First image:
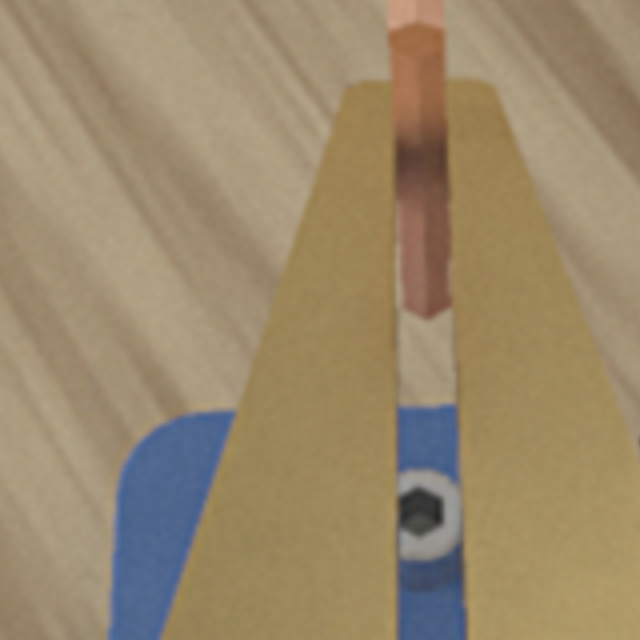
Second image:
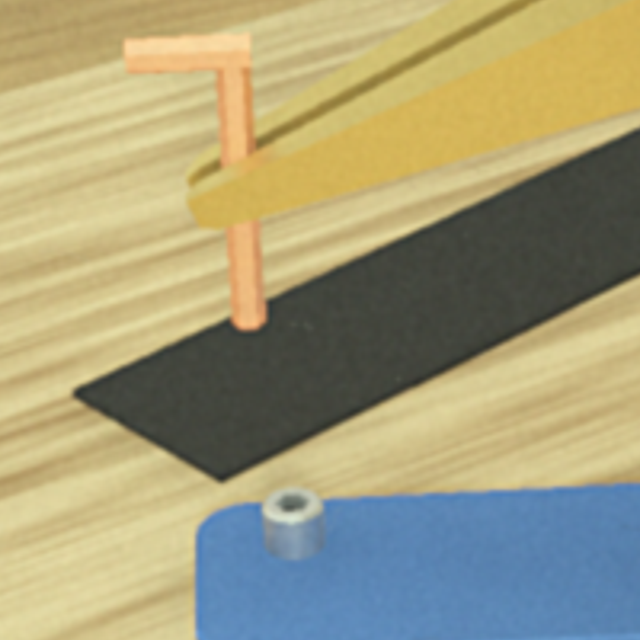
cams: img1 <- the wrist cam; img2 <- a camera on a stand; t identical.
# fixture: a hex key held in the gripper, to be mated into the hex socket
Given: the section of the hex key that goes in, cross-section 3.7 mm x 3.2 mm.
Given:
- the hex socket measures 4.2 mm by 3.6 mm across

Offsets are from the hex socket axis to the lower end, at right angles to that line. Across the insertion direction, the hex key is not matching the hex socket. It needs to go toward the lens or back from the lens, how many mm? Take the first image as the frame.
Toward the lens, 3.7 mm.

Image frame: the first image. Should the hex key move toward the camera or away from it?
toward

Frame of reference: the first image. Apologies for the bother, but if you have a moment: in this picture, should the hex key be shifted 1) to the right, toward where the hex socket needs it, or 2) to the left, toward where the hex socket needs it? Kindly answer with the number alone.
2

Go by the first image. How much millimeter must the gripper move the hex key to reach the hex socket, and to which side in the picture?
0.9 mm to the left

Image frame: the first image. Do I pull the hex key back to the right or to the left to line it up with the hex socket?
left
